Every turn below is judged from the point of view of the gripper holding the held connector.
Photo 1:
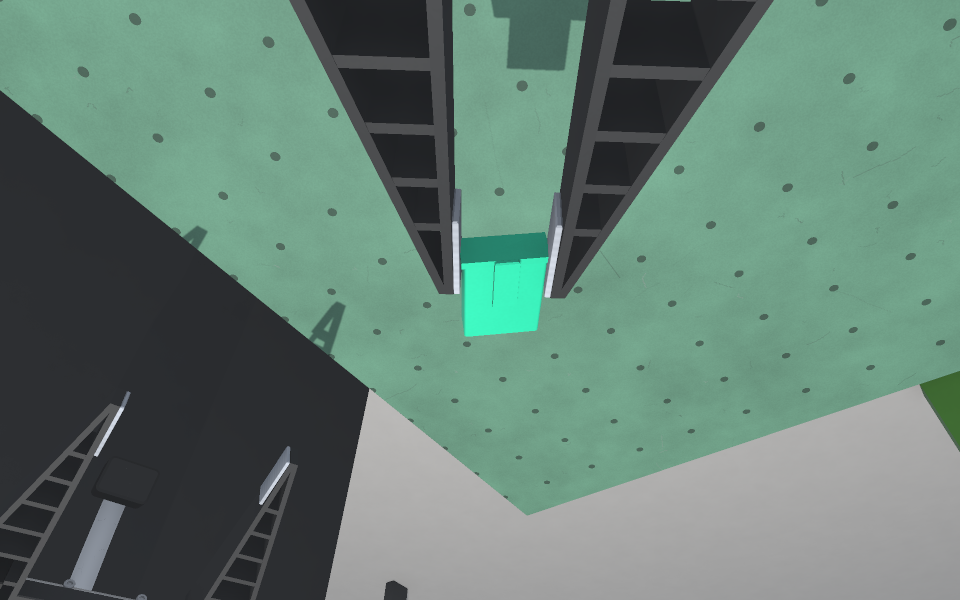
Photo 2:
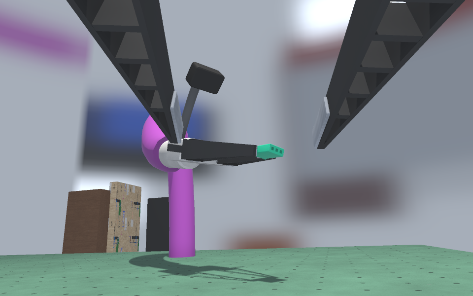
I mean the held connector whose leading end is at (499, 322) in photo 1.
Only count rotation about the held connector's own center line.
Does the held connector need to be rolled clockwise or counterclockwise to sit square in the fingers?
Clockwise
